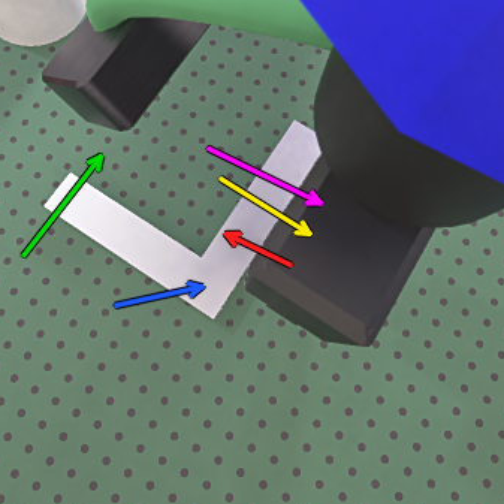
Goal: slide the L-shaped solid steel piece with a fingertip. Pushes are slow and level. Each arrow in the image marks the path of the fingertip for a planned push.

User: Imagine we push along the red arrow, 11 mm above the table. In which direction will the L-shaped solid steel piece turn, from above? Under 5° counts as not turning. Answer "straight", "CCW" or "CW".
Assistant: straight
